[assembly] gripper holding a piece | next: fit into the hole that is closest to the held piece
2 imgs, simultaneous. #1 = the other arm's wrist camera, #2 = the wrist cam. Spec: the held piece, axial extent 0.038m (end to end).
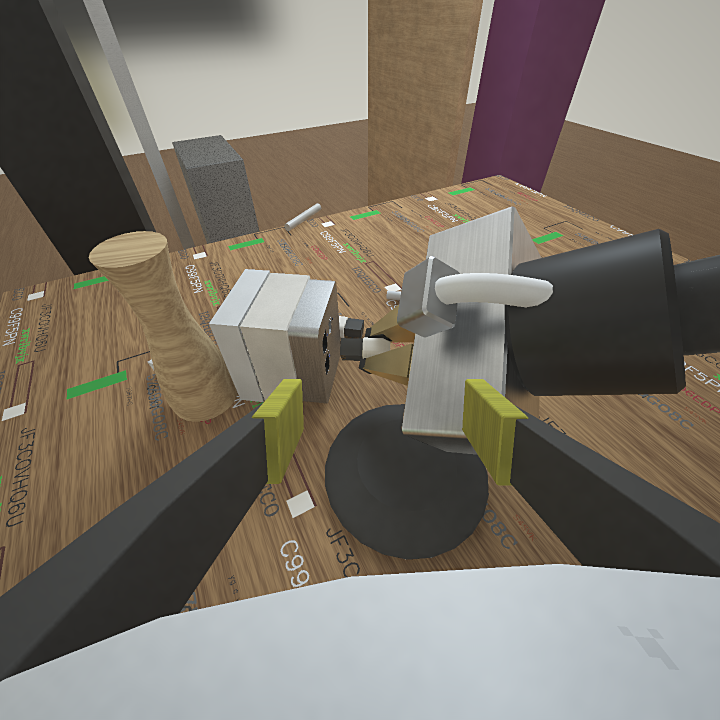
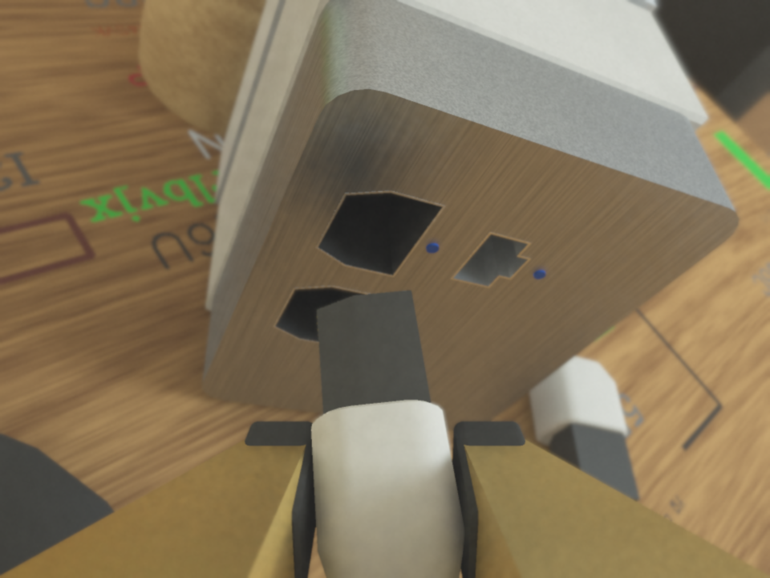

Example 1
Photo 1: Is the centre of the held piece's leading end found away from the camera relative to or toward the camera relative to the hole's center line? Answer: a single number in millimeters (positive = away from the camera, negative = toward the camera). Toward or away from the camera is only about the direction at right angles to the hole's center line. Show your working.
Photo 1: tip at (341, 349), hole at (324, 343)
Photo 2: tip at (364, 326), hole at (374, 233)
Let g be the gap along the axis, d the offset away from photo 1's camera, and s the offset downward in photo 1
s ≈ 4.1 mm
In photo 1 it looks 13.4 mm out along the axis: 0.98 g + 0.21 d = 13.4
In photo 2 it looks 13.4 mm out along the axis: 0.76 g + 0.62 d + 0.22 s = 13.4
Solving: g = 12.7 mm, d = 4.6 mm
Answer: 4.6
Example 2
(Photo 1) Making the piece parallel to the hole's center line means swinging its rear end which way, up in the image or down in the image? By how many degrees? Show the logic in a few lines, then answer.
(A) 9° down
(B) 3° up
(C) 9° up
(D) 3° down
Tip at (341, 349)
30 mm back along its center line: (380, 351)
If it were straight, that would be at (380, 353)
The difference has a component of 2.3 px up in the image
At about 1.3 px/mm, that's 2.3 / 1.3 = 1.8 mm
Its rear end leans asin(1.8 / 30) = 3° that way, so its tip points down in the image
Answer: D
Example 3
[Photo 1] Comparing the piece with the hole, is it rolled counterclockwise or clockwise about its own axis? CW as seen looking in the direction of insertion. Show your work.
Across its tip, its midline runs from (340, 357) to (342, 342)
Matched to the hole, that would run from (340, 355) to (342, 344)
So it's rolled about 24° counterclockwise
Answer: counterclockwise
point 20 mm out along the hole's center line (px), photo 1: (350, 345)
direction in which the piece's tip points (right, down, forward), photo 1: [-0.99, -0.03, 0.10]
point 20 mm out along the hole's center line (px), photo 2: (382, 349)
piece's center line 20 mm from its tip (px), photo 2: (380, 459)
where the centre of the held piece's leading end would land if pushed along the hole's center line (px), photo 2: (361, 258)
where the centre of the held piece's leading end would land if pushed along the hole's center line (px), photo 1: (325, 348)
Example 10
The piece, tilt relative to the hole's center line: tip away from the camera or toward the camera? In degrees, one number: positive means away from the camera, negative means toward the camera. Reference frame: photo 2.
1
